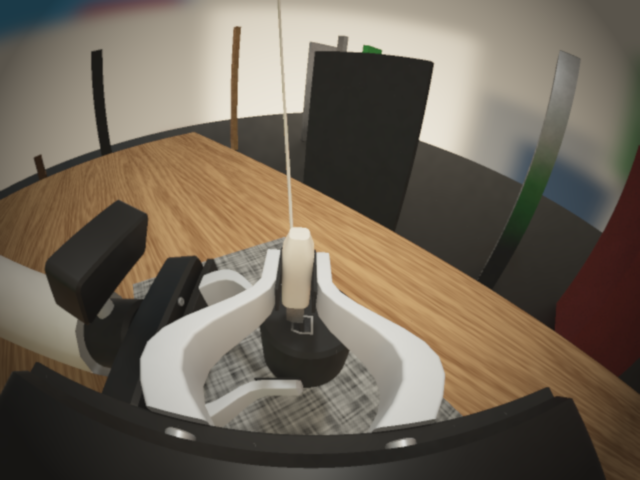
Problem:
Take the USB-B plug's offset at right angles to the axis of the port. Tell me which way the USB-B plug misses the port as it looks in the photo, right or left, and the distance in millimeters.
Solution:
Left, 3.5 millimeters
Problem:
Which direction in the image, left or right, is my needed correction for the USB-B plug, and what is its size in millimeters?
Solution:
Right, 3.5 mm
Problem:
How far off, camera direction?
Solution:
2.5 mm too far from the camera.
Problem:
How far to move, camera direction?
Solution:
2.5 mm toward the camera.
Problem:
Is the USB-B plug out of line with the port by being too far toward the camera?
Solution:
No
